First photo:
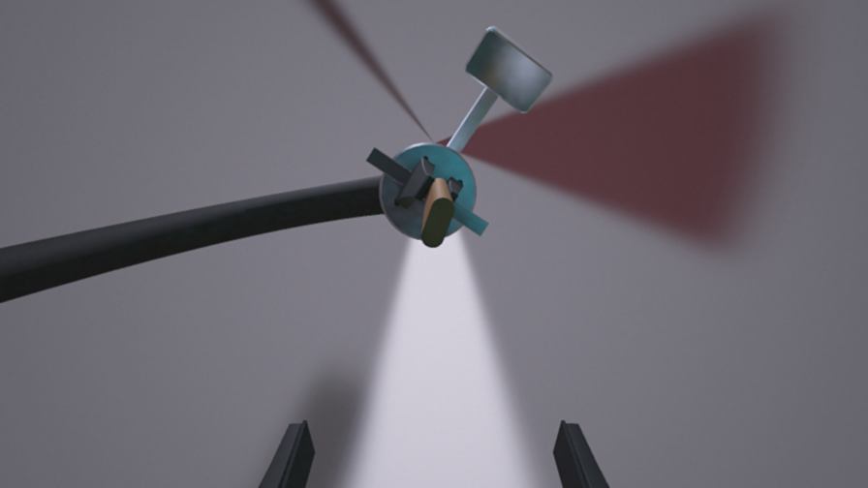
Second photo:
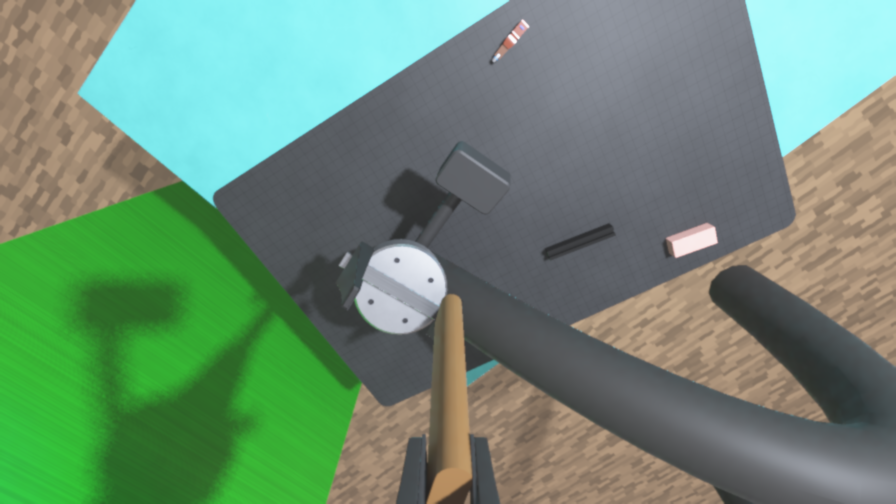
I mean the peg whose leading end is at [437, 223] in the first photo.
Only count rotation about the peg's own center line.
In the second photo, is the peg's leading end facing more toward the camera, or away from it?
away

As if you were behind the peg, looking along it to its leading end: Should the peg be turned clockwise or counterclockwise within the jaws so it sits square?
counterclockwise

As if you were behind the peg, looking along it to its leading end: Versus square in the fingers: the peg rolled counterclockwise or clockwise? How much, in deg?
14 degrees clockwise
